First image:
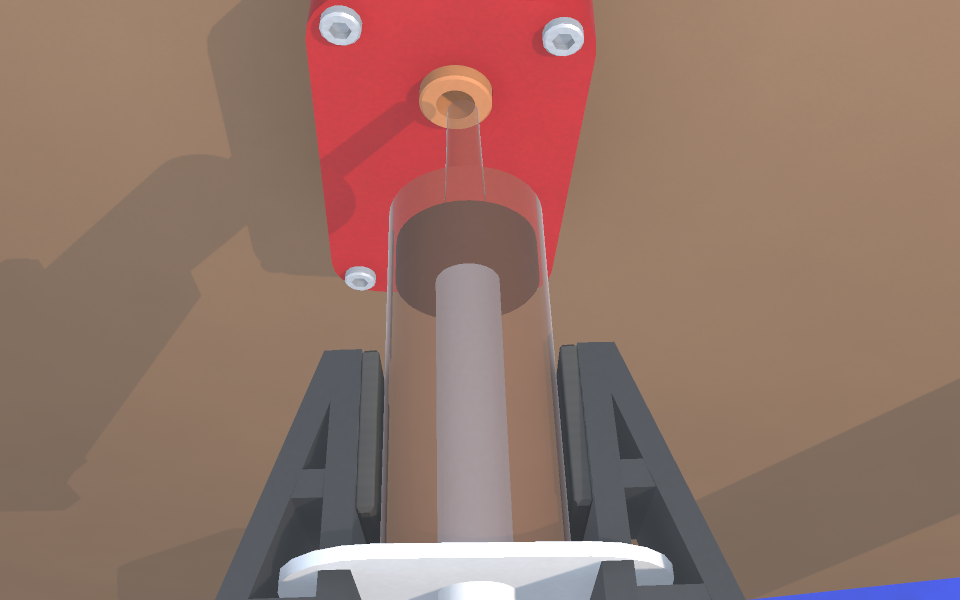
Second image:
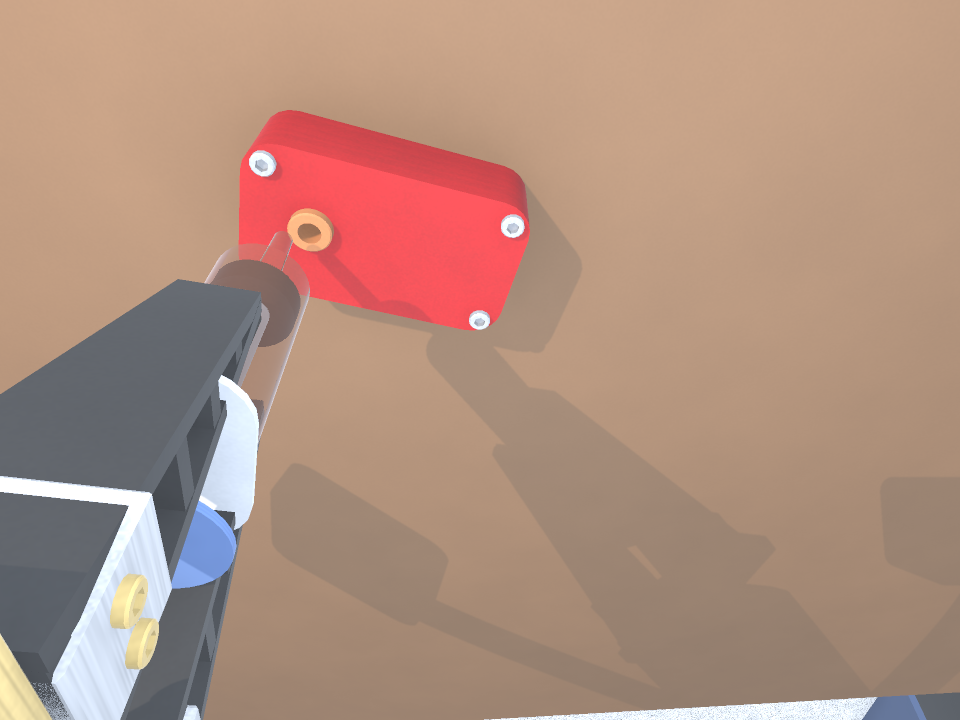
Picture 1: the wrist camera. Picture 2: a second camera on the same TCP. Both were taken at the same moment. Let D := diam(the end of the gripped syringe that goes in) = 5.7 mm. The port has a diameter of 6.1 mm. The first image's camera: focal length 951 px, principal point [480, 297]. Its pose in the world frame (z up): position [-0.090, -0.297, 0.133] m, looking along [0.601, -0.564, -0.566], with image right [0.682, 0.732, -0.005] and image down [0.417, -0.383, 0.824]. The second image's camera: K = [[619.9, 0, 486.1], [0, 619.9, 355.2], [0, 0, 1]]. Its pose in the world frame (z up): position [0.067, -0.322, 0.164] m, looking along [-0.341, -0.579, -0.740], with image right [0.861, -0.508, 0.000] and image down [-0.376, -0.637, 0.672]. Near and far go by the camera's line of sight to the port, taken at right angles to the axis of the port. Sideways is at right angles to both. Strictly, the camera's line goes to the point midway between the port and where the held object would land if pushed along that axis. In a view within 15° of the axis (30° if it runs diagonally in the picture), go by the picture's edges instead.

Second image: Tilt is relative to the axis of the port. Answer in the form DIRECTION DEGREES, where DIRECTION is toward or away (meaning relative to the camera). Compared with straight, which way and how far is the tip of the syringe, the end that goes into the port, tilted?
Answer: away 2

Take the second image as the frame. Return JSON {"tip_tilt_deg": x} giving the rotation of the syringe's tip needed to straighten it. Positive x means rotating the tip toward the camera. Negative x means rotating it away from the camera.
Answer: {"tip_tilt_deg": 2}
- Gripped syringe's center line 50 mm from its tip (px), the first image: [471, 414]
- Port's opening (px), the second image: [309, 233]
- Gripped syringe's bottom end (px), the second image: [283, 239]
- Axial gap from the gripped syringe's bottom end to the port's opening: 6.4 mm
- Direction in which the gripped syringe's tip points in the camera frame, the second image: [-0.02, -0.65, 0.76]

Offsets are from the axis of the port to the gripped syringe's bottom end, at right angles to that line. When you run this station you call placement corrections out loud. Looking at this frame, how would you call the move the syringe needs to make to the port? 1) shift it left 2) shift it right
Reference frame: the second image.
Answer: 2

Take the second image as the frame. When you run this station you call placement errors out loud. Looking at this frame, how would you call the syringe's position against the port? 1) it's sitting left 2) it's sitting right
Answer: 1
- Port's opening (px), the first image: [455, 104]
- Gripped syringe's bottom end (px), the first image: [462, 110]
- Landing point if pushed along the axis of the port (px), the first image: [463, 80]
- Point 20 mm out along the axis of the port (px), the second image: [291, 278]
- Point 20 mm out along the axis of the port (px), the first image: [452, 203]
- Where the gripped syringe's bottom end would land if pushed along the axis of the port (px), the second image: [289, 225]
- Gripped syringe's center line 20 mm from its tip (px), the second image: [262, 284]
